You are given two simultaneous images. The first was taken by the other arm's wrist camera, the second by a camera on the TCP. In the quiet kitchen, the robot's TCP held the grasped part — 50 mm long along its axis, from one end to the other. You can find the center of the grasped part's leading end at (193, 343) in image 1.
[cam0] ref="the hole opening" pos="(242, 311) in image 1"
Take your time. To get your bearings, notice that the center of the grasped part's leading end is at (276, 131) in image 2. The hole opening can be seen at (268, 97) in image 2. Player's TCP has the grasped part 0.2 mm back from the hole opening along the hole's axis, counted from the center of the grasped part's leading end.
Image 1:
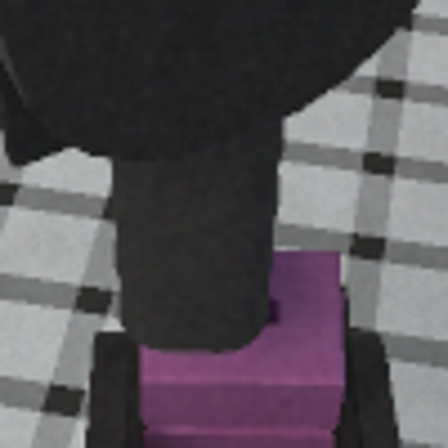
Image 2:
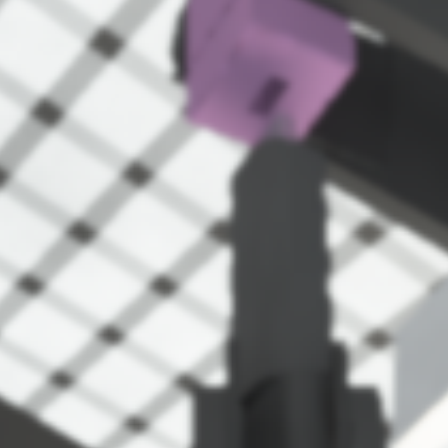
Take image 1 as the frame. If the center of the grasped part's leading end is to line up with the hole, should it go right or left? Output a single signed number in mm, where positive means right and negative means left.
+3.4

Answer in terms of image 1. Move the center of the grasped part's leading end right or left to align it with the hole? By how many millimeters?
3.4 mm right

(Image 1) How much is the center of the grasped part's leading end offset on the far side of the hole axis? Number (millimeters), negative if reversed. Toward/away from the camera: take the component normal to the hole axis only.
-2.8

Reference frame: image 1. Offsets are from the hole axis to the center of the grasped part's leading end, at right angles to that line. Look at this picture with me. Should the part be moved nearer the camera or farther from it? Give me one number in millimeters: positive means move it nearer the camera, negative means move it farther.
-2.8 mm

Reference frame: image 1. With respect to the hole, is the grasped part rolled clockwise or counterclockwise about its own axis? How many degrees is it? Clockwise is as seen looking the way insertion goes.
1° clockwise
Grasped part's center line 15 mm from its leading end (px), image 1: (194, 220)
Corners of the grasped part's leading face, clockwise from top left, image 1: (157, 330), (229, 332), (228, 357), (156, 355)
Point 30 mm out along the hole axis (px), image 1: (263, 17)
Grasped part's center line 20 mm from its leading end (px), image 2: (280, 286)
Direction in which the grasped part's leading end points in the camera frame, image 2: [-0.02, -0.82, 0.57]
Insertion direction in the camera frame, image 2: [-0.02, -0.82, 0.57]
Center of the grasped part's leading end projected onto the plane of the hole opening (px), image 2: (276, 130)
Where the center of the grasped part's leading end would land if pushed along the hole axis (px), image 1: (193, 344)

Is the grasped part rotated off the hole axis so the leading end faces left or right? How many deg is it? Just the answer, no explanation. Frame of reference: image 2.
0°
